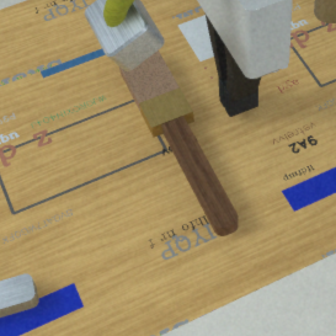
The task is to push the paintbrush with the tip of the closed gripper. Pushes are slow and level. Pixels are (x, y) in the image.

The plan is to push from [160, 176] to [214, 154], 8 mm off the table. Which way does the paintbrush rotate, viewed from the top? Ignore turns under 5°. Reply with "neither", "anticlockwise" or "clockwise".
anticlockwise
